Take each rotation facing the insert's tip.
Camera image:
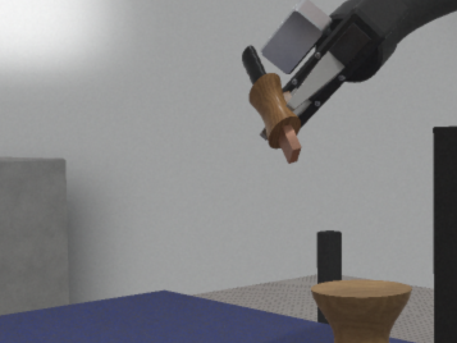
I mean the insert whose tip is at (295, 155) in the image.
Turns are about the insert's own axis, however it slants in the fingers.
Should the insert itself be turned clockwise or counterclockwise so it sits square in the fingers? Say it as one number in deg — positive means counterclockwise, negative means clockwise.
-27

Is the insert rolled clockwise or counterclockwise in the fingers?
counterclockwise
